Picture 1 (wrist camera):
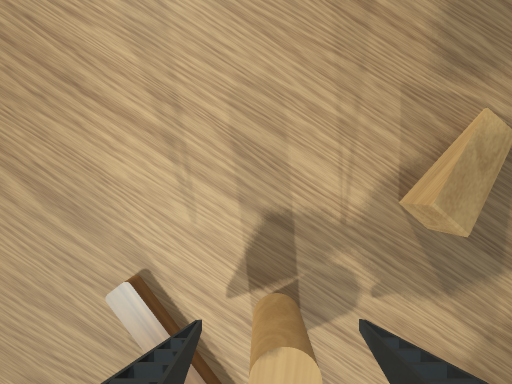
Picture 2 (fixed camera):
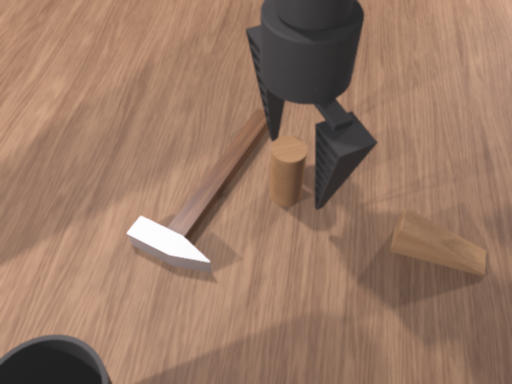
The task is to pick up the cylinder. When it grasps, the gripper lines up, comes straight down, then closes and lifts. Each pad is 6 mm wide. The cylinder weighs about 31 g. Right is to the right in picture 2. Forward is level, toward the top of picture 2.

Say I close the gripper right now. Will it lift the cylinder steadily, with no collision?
Yes.
